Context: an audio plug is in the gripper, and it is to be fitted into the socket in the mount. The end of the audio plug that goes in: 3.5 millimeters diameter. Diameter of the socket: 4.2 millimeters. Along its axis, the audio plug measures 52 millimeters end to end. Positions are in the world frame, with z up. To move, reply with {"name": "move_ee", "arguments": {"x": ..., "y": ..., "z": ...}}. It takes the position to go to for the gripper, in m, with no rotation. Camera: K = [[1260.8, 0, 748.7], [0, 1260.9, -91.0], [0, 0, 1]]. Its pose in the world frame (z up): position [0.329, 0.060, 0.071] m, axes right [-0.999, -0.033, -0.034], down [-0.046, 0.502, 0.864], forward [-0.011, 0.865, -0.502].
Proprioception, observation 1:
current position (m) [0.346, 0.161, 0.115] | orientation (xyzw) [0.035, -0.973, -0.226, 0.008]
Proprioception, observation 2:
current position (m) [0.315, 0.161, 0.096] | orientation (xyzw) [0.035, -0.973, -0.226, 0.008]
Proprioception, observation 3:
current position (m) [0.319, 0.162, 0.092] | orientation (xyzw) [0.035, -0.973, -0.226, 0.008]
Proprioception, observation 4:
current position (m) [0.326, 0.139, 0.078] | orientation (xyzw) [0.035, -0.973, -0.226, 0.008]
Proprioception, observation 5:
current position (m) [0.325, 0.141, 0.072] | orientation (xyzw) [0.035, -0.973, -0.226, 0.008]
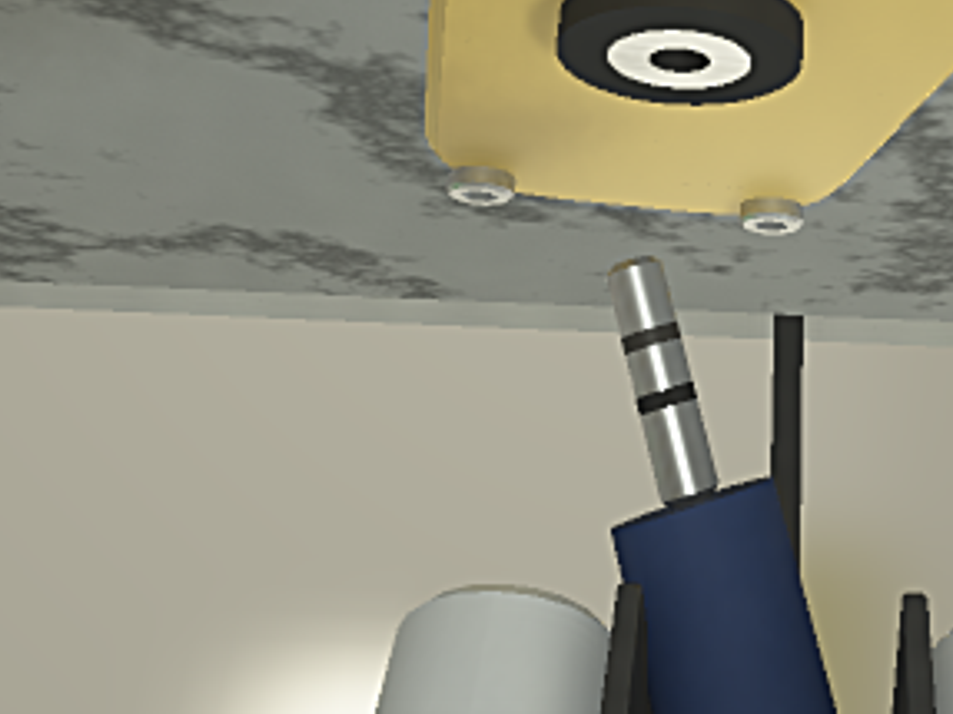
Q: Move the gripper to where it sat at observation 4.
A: {"name": "move_ee", "arguments": {"x": 0.326, "y": 0.139, "z": 0.078}}

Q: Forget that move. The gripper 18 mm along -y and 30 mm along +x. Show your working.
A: Now at [0.325, 0.141, 0.072]
Move by [0.030, -0.018, 0.000]
x: 0.325 + 0.030 = 0.355
y: 0.141 - 0.018 = 0.123
z: 0.072 + 0.000 = 0.072
So: {"name": "move_ee", "arguments": {"x": 0.355, "y": 0.123, "z": 0.072}}
